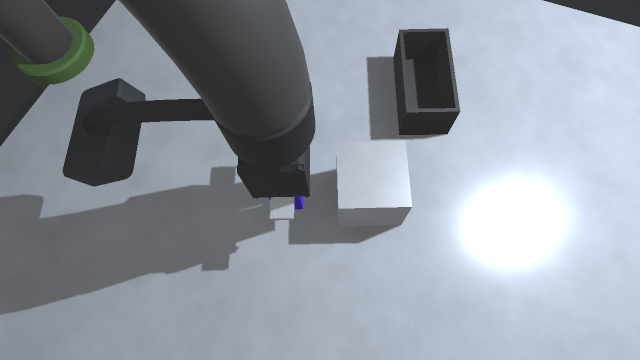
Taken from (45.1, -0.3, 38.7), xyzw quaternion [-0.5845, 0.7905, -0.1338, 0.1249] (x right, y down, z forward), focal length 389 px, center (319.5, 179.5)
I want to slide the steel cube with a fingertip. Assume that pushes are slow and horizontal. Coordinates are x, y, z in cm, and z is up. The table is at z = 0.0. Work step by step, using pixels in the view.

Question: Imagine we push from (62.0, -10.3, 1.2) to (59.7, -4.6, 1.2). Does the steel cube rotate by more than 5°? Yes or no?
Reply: Center of mass: (370, 185)
Path: (378, 138) to (334, 171)
Looking along the push, its line passes 3.9 cm right of the center of mass.
Pushing on the right turns it counterclockwise.
Answer: Yes
